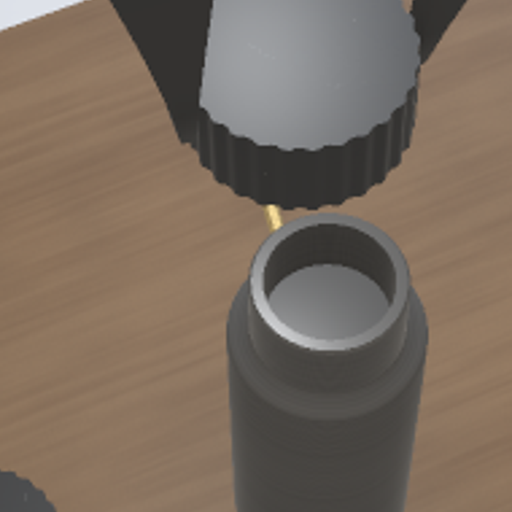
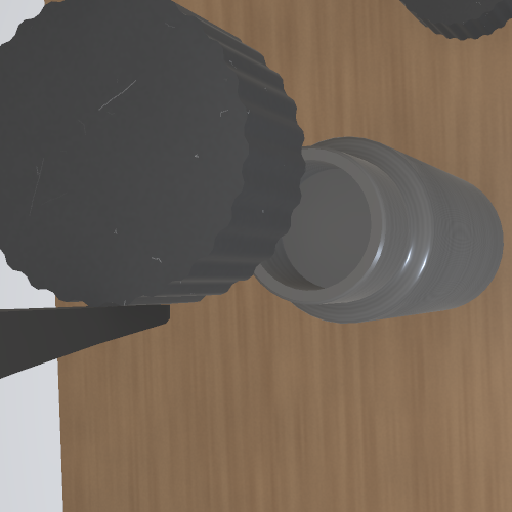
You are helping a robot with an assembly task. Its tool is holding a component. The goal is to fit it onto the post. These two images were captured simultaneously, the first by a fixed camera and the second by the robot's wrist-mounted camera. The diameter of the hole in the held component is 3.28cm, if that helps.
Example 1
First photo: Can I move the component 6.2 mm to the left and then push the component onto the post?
Not yet. That move goes the wrong way. Move the component 6.2 mm to the right. Then push it straight on.
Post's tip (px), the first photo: (329, 281)
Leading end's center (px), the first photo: (300, 113)
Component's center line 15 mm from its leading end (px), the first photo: (300, 59)
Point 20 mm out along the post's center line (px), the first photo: (332, 226)
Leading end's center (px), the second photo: (175, 164)
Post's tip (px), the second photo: (309, 225)
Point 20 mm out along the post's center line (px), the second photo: (265, 219)
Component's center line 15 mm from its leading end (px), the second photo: (112, 149)
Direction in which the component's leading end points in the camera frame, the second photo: [0.26, 0.00, 0.97]
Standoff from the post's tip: 55.4 mm
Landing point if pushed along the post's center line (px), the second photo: (323, 196)
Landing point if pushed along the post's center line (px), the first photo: (297, 277)

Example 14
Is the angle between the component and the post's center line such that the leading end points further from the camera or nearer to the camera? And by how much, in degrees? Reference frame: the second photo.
Further, 1 deg

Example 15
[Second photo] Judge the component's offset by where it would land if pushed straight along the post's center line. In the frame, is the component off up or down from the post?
up

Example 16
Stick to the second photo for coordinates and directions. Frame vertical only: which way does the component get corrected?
Toward the bottom
